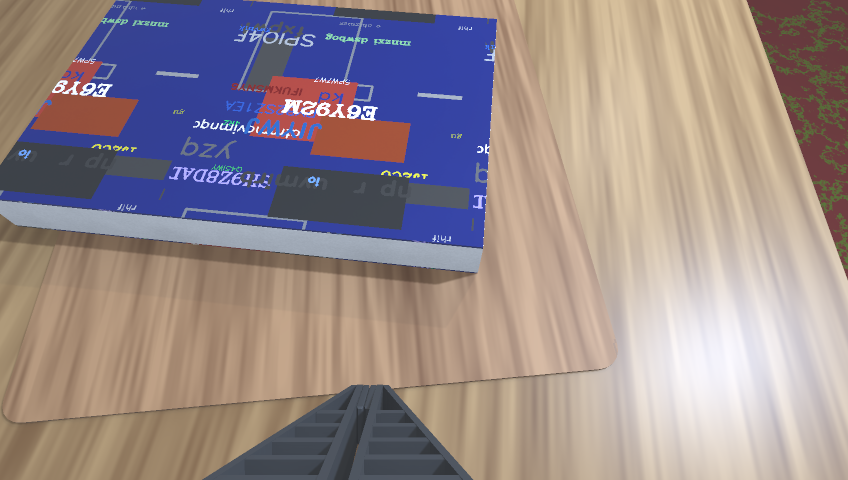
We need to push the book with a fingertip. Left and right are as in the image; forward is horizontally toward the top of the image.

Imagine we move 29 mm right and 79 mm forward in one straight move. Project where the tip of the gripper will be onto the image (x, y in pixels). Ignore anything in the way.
(456, 192)

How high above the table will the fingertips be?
8 mm

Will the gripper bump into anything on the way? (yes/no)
yes
